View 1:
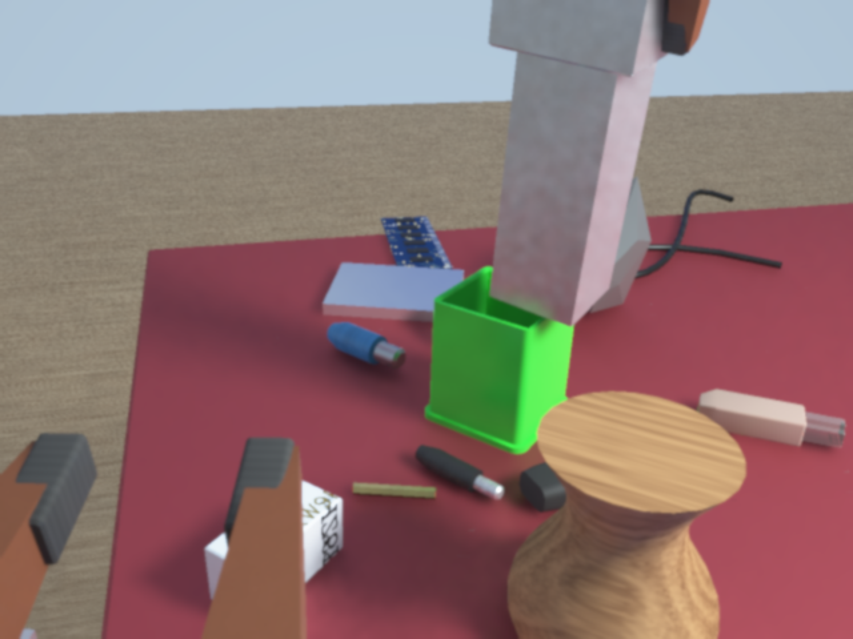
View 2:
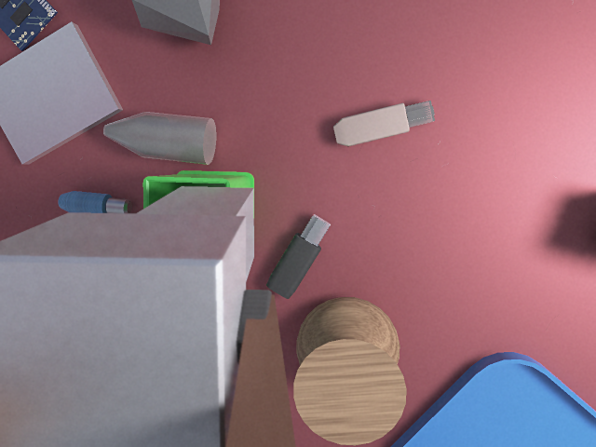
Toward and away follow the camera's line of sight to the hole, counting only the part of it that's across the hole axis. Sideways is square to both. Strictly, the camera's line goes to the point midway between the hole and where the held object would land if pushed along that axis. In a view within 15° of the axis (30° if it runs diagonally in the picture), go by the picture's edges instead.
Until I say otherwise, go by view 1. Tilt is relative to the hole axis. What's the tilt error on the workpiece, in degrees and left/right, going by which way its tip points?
2° left

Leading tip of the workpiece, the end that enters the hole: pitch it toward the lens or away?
Toward the lens

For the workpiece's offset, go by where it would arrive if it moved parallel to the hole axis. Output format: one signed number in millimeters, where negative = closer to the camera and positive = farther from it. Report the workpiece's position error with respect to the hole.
-7

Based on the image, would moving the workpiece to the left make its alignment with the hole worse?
No

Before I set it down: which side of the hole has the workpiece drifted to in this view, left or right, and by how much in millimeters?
Right, 17 millimeters
